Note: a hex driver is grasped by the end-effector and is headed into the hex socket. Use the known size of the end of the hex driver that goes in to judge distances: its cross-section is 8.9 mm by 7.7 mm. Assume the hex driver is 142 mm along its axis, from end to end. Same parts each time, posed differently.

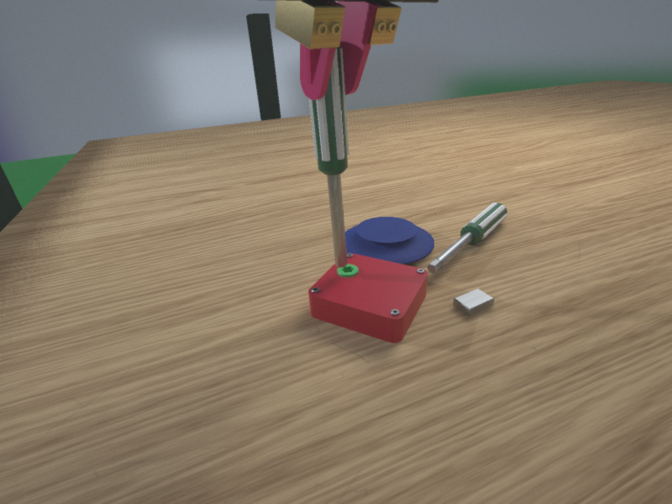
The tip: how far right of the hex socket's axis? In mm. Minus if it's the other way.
-4

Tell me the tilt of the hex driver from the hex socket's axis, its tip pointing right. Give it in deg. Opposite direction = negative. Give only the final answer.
2
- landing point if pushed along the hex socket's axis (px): (341, 272)
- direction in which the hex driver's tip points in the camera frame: [0.08, 0.88, 0.47]

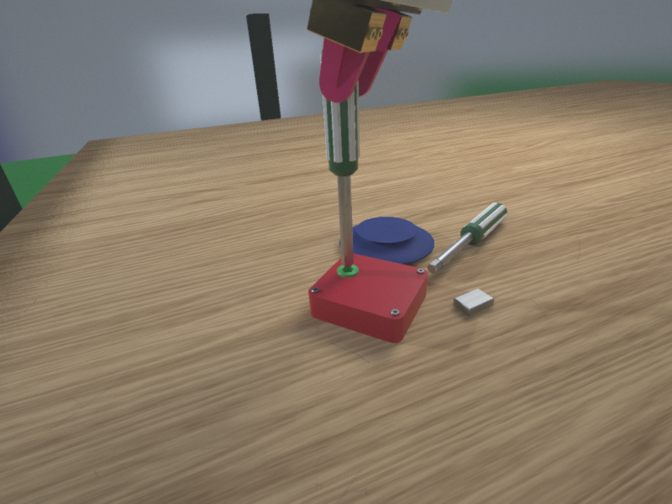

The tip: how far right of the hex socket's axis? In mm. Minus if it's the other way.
0

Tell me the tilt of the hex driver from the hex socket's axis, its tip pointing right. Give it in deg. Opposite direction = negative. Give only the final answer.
0
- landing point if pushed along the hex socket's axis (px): (347, 269)
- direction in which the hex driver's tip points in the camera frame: [0.05, 0.88, 0.48]

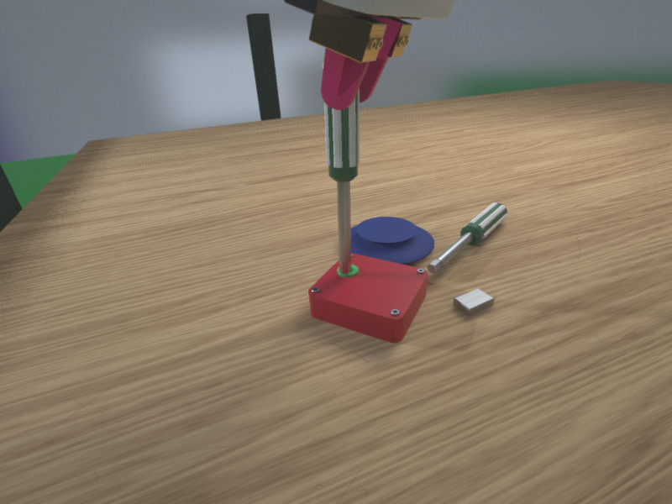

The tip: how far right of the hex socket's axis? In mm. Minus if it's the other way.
-2

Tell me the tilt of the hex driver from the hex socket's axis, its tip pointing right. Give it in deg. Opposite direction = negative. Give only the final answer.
-1
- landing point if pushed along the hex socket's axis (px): (345, 271)
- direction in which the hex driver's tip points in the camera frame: [0.03, 0.90, 0.44]

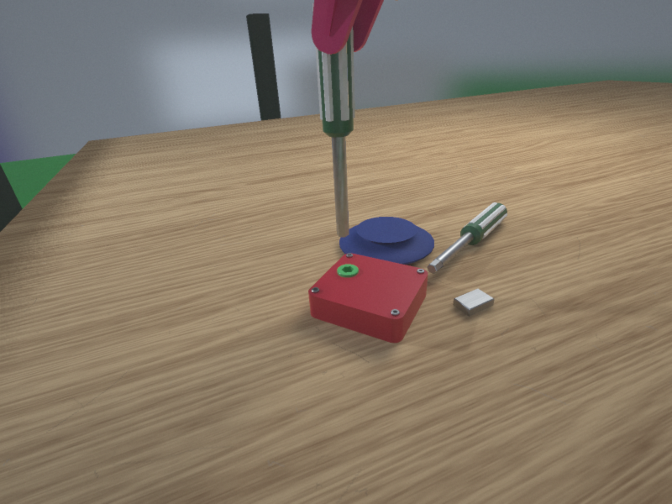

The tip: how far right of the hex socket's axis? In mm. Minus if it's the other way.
-2

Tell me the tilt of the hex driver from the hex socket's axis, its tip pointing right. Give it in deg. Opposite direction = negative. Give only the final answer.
0
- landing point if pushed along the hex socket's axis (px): (344, 268)
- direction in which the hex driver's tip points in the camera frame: [0.05, 0.88, 0.48]

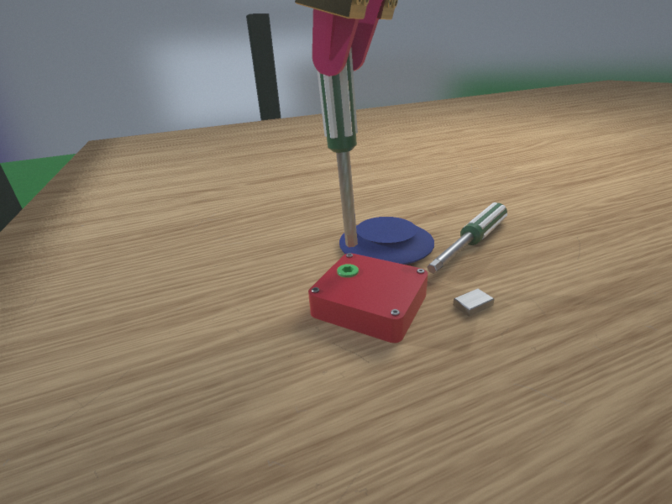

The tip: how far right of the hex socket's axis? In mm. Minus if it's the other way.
4

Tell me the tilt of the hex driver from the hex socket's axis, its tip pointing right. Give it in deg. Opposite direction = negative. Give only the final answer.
3
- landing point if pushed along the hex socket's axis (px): (352, 265)
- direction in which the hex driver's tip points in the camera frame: [0.11, 0.88, 0.45]

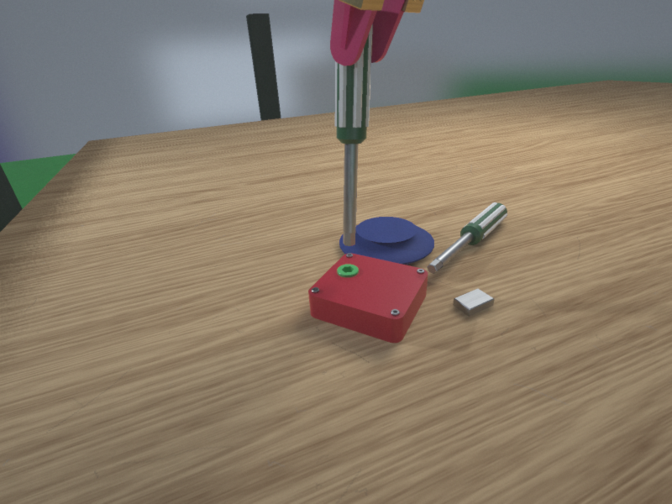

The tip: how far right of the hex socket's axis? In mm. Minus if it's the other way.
2

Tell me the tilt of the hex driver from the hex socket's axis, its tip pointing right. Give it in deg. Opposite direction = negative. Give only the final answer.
-3
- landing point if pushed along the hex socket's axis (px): (350, 271)
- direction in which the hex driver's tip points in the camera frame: [0.00, 0.93, 0.37]

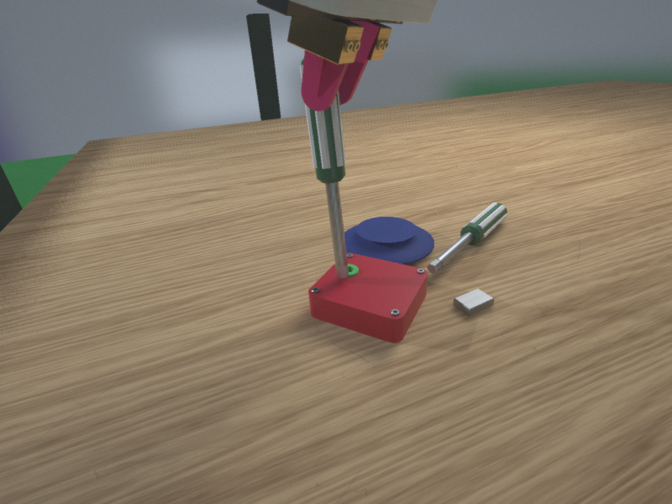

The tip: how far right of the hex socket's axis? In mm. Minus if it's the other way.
-4

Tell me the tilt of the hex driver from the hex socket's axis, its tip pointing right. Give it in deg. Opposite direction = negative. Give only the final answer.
4
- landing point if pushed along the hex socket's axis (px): (343, 277)
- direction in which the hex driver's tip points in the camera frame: [0.12, 0.92, 0.37]

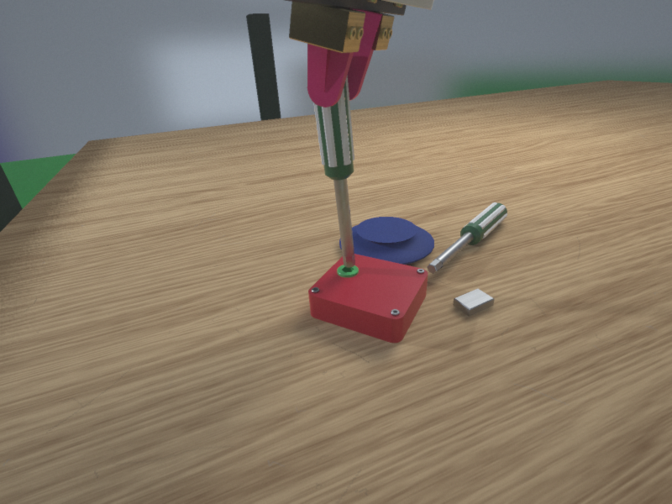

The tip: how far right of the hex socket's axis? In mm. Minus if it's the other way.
2

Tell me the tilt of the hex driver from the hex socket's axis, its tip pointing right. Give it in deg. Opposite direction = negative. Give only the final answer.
4
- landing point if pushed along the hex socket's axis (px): (349, 267)
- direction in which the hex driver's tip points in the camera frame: [0.11, 0.86, 0.50]
